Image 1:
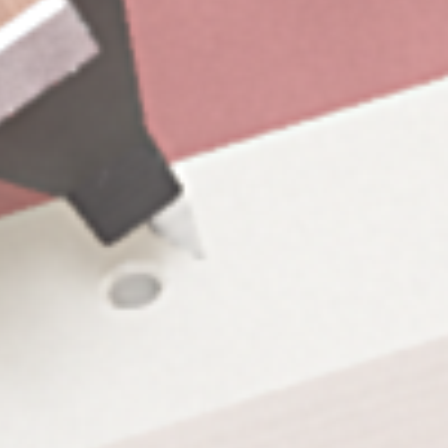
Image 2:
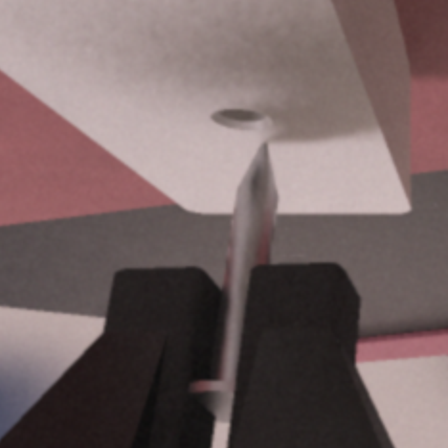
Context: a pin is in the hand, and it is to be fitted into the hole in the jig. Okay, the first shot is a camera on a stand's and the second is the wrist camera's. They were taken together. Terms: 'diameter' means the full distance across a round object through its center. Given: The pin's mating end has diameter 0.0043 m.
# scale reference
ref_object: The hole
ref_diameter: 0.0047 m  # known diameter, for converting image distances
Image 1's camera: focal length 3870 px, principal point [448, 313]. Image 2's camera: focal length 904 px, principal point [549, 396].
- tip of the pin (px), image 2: [264, 143]
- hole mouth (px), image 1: [133, 285]
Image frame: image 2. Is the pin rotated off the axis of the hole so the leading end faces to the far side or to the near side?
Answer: far side
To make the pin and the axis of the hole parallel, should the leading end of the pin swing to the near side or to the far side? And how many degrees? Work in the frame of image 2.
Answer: near side, 17°
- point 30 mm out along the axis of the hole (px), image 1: [66, 28]
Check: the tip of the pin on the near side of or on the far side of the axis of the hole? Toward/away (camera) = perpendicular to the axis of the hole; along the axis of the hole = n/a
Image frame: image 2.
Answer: far side
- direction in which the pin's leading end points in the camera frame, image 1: [0.39, 0.56, 0.73]
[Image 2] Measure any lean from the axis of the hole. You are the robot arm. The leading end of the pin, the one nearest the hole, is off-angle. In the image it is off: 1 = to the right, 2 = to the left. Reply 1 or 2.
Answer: 1
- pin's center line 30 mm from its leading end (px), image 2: [229, 401]
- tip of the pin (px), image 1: [201, 257]
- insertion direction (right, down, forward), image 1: [0.12, 0.70, 0.70]
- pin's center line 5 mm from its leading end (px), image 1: [176, 224]
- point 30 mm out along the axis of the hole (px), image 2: [240, 413]
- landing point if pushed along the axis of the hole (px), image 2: [264, 141]
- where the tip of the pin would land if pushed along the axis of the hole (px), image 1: [202, 259]
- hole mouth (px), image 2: [242, 120]
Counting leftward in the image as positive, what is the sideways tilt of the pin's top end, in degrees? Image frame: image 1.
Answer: 17°
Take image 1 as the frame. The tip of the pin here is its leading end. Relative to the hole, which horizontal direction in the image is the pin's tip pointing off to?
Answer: Right
